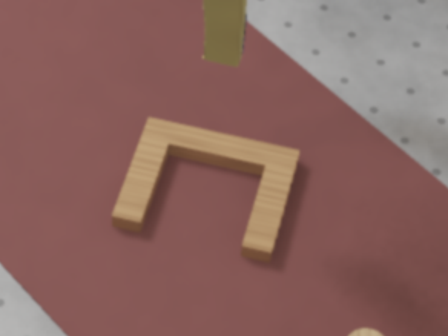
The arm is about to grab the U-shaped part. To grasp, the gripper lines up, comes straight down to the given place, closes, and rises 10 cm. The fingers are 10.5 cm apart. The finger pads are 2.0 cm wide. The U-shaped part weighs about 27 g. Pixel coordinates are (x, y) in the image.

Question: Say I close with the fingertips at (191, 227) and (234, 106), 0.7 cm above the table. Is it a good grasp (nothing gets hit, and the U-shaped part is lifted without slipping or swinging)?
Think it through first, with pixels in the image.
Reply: Way in: clear.
The fingers overlap it by 0.4 cm from their tips.
Width at the pads: 1.8 cm
Once gripped, the pads press on it head-on.
Weight: about 27 g
Center of mass: (210, 177), 2.4 cm horizontally from the middle of where it's gripped
The pads can hold that.
Answer: Yes.
